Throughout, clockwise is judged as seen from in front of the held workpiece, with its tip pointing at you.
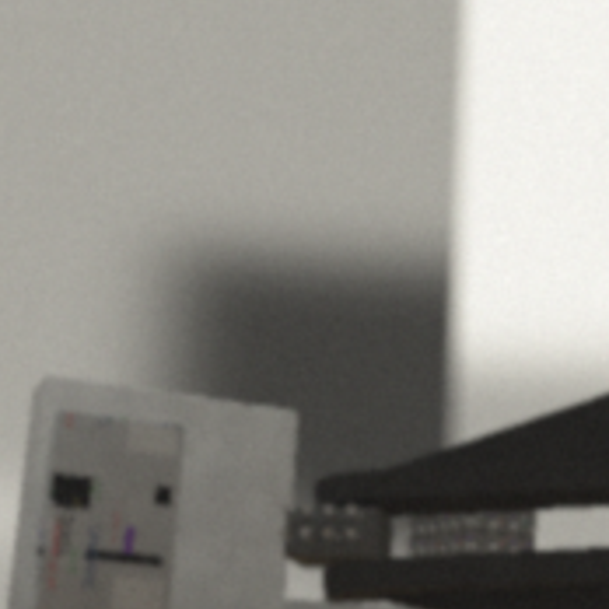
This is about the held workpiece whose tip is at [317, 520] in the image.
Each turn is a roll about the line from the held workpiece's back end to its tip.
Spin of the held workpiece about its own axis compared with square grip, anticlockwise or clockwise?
Clockwise
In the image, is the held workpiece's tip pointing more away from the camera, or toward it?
Toward
